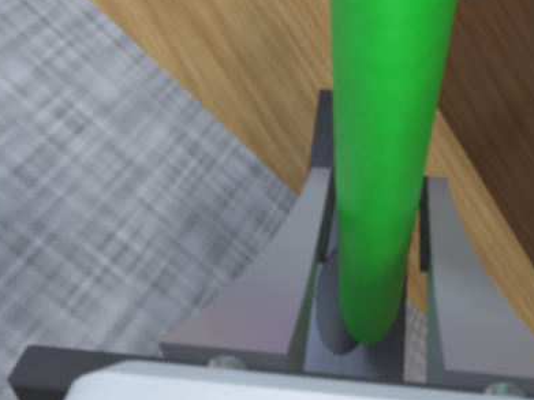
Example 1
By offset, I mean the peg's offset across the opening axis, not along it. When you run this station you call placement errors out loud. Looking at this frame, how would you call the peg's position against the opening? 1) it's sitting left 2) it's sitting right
2
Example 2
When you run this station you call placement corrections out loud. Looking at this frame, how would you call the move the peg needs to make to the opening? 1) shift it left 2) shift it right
1
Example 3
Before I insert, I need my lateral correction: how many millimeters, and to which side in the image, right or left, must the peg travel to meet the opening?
7.9 mm, left
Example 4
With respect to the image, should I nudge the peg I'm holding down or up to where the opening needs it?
up
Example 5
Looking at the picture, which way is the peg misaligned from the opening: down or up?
Down
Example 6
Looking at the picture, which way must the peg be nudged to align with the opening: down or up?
Up
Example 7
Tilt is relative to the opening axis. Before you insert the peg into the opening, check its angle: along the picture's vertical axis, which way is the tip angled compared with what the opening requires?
Down
